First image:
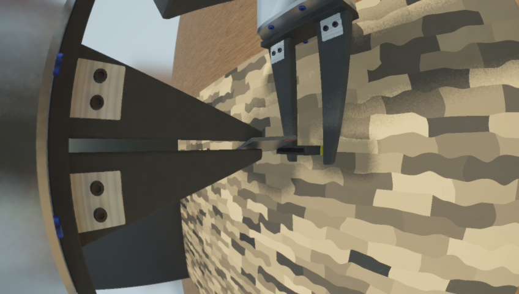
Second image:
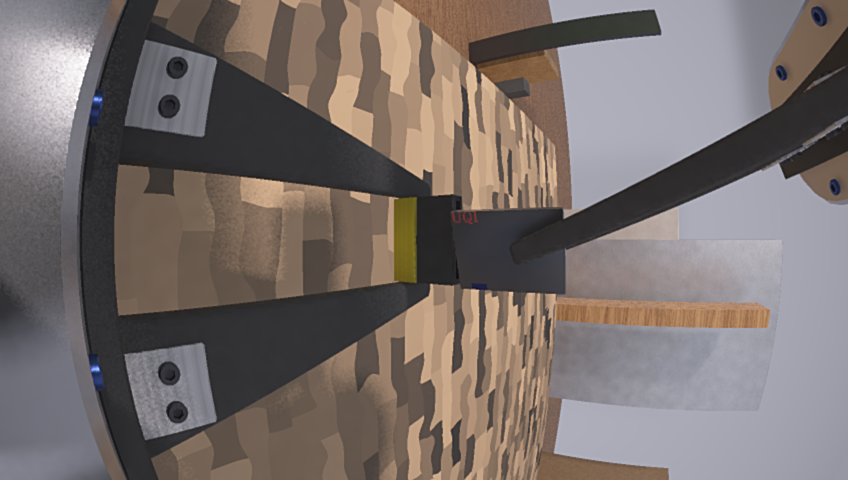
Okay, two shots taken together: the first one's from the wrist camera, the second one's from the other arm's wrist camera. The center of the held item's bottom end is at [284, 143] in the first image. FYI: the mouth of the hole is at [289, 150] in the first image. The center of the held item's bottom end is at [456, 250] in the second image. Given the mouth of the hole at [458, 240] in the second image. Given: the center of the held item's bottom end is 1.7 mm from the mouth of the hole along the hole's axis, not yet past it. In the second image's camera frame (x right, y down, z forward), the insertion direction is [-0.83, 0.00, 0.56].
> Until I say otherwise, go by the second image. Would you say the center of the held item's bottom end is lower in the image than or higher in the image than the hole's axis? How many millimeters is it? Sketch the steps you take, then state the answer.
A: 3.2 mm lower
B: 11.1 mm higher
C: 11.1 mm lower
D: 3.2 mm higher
Leading end at [456, 250], hole at [458, 240]
Gap along the axis ≈ 1.7 mm
Pushed straight in, it lands at [451, 250]
Its miss has a component of 10.6 px toward the bottom of the picture
Scale that way ≈ 3.29 px/mm
Offset = 10.6 / 3.29 = 3.2 mm
So: A
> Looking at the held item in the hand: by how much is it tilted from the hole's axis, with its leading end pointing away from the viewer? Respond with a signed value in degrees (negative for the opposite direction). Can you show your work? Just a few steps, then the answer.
Leading end at [456, 250]
30 mm back along its center line: [558, 252]
If it were straight, that would be at [556, 252]
The difference has a component of 1.6 px away from the viewer
At about 0.78 px/mm, that's 1.6 / 0.78 = 2.1 mm
Its rear end leans asin(2.1 / 30) = 4° that way, so its leading end points toward the viewer
So: -4
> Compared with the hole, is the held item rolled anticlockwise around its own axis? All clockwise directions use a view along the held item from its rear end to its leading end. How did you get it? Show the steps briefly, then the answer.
Across its leading end, its midline runs from [450, 211] to [461, 287]
Matched to the hole, that would run from [456, 210] to [456, 290]
So it's rolled about 19° anticlockwise
So: yes
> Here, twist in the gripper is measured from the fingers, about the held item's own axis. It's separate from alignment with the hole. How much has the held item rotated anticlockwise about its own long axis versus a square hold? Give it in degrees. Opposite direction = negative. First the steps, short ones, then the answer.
Across its leading end, its midline runs from [450, 211] to [461, 287]
Square in the fingers, that would run from [456, 210] to [456, 290]
So it's rolled about 19° anticlockwise
So: 19
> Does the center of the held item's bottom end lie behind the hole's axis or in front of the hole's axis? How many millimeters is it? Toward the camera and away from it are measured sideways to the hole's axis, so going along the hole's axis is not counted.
4.1 mm in front
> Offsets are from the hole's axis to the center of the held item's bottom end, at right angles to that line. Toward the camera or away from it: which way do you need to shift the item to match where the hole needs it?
Away
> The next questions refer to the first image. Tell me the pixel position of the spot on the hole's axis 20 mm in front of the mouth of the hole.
[264, 150]
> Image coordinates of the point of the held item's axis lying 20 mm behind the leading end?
[258, 145]
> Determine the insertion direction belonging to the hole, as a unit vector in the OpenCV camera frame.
[0.82, 0.00, 0.57]
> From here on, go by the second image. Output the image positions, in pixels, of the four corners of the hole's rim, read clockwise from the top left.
[456, 200], [460, 200], [460, 279], [456, 279]
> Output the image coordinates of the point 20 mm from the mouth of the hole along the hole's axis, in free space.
[519, 240]
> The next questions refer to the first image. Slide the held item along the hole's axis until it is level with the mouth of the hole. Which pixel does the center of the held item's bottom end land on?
[286, 143]
